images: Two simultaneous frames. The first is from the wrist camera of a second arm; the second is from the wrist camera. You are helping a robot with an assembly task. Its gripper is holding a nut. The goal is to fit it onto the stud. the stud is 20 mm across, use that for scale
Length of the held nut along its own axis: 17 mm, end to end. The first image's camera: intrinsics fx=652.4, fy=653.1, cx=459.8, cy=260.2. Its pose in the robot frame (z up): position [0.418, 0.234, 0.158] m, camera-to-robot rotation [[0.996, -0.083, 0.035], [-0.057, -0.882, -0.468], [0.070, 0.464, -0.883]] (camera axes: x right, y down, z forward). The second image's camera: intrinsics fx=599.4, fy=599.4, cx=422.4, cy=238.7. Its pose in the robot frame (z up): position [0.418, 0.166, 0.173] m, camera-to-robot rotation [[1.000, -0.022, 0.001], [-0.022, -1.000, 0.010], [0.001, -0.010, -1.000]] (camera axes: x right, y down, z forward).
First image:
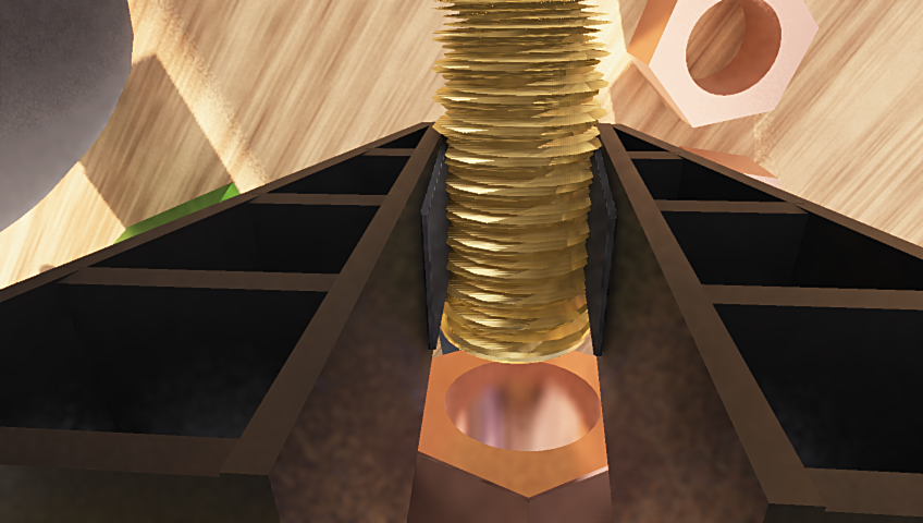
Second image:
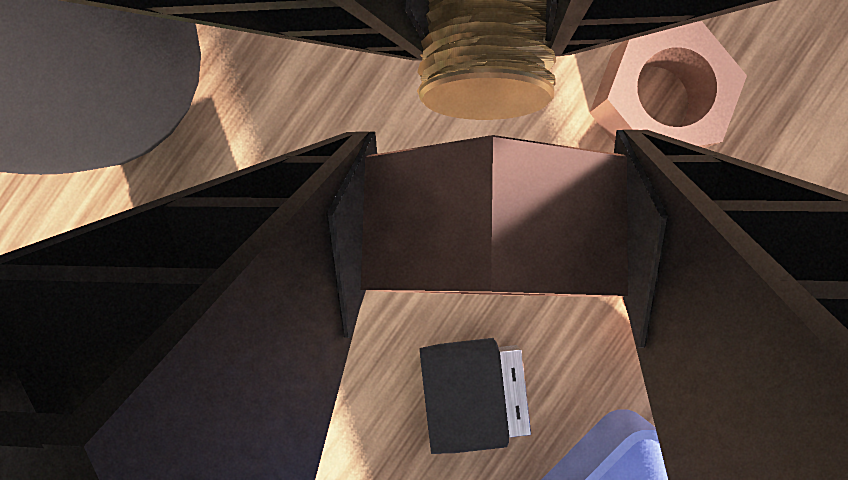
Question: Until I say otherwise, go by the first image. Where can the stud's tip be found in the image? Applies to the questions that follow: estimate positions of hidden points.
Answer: (514, 326)

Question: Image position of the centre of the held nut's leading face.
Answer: (521, 400)

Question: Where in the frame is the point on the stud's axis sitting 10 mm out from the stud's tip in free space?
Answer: (513, 391)

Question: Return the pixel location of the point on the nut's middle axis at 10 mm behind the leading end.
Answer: (520, 460)

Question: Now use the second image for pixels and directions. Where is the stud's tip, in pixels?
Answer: (485, 101)

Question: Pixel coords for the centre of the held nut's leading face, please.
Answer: (492, 170)

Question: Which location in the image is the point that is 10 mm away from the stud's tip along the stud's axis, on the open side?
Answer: (484, 169)

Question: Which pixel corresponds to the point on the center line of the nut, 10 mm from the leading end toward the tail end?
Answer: (491, 242)

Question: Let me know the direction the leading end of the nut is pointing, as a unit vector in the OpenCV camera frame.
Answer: [0.02, -0.99, 0.10]

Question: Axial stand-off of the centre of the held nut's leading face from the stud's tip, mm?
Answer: 10.4 mm

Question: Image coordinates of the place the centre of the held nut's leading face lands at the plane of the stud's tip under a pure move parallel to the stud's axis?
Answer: (493, 97)

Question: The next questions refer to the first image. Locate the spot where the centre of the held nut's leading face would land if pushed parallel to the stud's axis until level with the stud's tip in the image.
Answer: (523, 332)

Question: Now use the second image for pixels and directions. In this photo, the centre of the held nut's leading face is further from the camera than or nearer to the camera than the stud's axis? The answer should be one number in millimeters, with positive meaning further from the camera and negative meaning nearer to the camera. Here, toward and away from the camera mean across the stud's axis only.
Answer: -1.5

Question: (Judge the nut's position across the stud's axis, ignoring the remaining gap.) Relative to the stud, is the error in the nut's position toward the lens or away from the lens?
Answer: Toward the lens

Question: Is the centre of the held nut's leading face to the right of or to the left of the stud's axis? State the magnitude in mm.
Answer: 1.1 mm right

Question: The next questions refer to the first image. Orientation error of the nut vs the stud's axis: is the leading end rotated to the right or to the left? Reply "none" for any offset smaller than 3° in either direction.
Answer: none

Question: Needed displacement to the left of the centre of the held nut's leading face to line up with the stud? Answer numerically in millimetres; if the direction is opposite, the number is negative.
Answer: 1.2

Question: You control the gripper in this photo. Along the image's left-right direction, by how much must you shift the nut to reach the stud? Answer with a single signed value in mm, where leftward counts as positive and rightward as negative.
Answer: +1.2 mm
